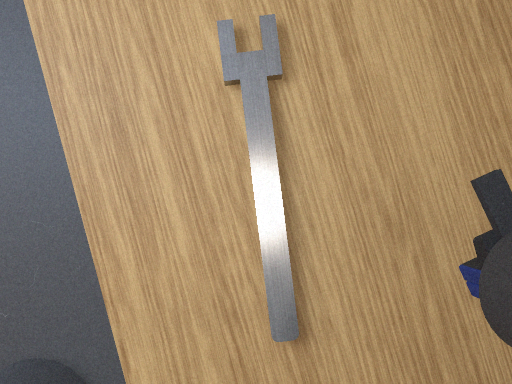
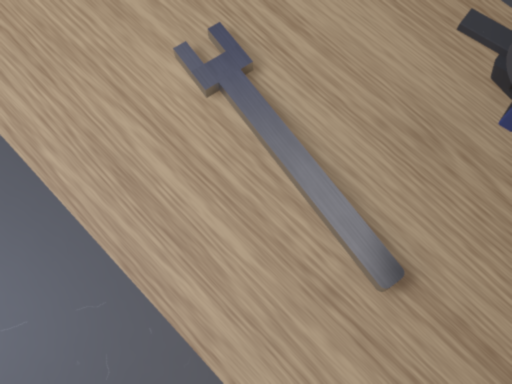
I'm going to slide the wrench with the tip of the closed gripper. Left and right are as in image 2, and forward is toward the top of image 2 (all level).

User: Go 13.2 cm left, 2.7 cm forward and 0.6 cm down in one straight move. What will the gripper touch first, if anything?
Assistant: Nothing
